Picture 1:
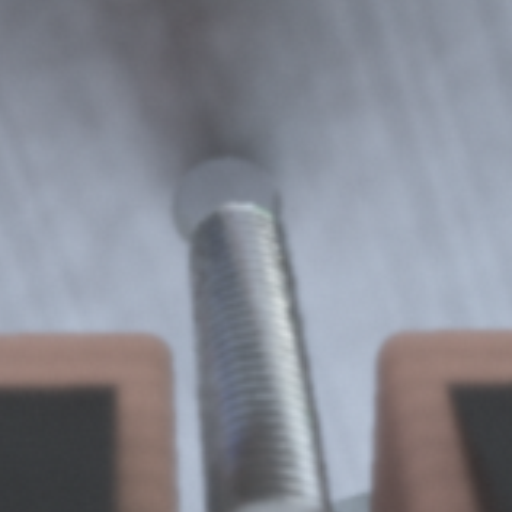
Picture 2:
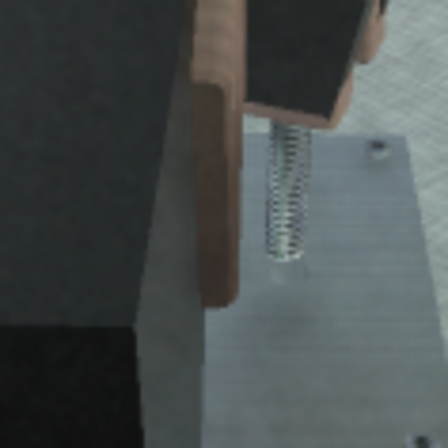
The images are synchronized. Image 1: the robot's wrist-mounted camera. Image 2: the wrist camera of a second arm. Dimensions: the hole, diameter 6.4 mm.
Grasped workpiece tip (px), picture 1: (239, 247)
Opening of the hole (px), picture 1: (226, 209)
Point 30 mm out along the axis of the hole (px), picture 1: (248, 450)
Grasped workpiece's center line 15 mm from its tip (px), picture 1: (252, 366)
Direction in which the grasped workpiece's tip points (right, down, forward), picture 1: [0.01, -0.50, 0.86]
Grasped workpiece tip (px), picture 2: (284, 250)
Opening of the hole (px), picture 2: (287, 272)
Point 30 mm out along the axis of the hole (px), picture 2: (298, 99)
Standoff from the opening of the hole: 4 mm
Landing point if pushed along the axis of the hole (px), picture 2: (282, 273)
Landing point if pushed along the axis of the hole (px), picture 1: (236, 218)
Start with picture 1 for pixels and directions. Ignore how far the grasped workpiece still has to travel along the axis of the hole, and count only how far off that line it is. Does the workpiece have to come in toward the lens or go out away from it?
in
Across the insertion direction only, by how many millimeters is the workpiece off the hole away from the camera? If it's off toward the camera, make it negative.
+1 mm
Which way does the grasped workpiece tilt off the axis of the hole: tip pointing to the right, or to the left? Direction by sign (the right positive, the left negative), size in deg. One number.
-0.3
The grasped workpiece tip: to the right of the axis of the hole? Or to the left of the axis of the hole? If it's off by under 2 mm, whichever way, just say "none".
none
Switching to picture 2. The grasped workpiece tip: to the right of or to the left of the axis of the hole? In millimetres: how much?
Left, 1 mm
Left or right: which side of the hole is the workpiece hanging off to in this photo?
left
